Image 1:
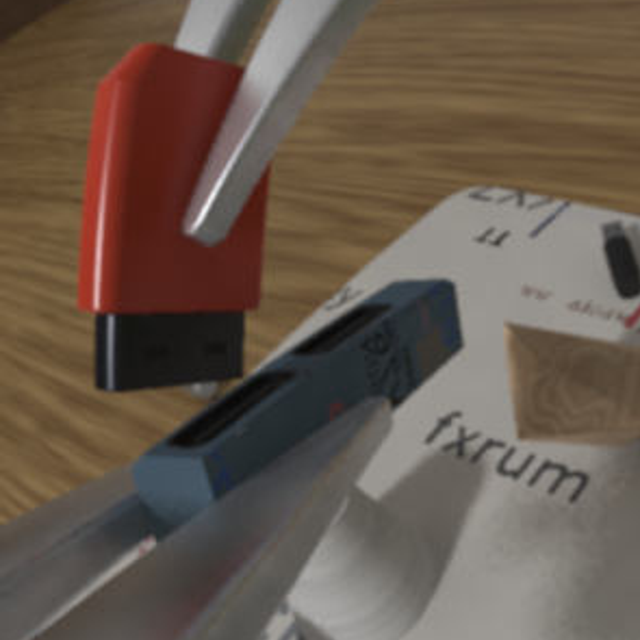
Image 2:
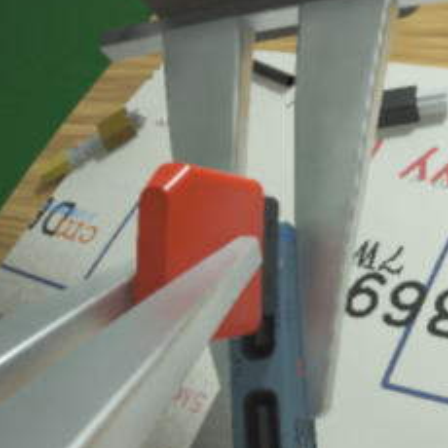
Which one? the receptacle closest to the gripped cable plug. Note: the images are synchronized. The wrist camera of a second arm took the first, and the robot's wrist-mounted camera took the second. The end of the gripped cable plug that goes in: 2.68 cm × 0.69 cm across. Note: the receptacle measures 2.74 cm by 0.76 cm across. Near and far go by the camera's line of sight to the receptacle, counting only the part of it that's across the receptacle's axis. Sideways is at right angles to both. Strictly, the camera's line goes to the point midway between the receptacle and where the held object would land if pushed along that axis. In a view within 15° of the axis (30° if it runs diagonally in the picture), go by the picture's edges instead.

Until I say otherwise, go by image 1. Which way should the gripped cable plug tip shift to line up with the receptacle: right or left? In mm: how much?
9 mm right

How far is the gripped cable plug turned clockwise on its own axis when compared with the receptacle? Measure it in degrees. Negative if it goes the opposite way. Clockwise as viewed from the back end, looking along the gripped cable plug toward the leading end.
10

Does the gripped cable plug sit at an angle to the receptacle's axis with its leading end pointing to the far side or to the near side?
Near side

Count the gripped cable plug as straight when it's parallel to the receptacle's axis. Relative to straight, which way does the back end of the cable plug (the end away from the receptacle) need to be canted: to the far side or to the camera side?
Camera side

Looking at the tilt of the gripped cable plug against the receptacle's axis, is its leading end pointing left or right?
Left

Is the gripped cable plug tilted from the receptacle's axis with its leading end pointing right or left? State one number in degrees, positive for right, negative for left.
-15

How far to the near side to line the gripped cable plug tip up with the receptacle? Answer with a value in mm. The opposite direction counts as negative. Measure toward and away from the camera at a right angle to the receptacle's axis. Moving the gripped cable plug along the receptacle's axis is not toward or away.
-2

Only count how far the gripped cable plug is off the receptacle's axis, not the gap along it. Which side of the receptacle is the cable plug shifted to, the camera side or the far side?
The camera side, 2 mm.
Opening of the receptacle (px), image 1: (234, 405)
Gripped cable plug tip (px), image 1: (172, 383)
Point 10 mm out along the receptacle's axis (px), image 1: (219, 343)
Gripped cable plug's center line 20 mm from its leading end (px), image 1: (176, 243)
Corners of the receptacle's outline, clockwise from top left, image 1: (164, 445), (264, 372), (298, 371), (200, 446)
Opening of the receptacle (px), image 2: (257, 298)
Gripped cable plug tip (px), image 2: (264, 256)
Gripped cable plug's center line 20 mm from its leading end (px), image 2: (222, 255)
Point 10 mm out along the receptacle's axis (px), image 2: (239, 286)
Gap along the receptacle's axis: 7 mm
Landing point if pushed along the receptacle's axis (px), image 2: (275, 265)
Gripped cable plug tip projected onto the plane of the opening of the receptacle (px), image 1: (184, 426)
